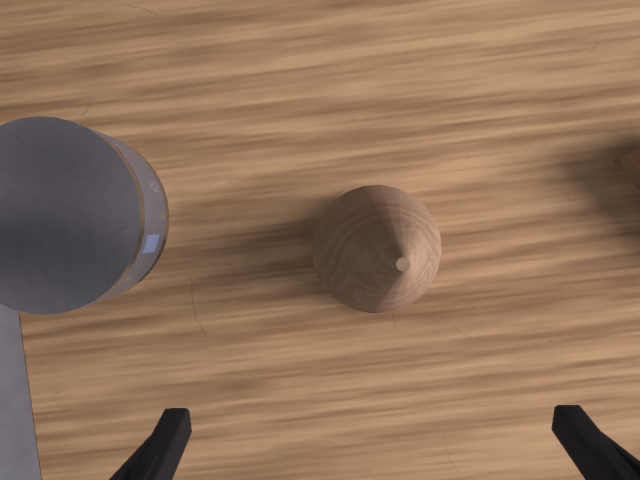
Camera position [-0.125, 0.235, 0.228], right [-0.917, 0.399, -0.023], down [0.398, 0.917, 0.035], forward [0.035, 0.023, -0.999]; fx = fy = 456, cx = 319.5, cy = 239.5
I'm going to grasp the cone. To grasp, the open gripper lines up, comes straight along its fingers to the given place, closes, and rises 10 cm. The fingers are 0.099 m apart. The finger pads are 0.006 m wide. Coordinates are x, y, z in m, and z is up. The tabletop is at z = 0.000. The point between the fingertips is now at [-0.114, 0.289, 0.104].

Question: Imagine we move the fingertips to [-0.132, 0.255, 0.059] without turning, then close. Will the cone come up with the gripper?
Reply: Yes.

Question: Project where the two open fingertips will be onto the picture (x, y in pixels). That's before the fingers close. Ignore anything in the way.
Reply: [236, 267] and [503, 263]

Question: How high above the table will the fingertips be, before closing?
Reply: 0.059 m
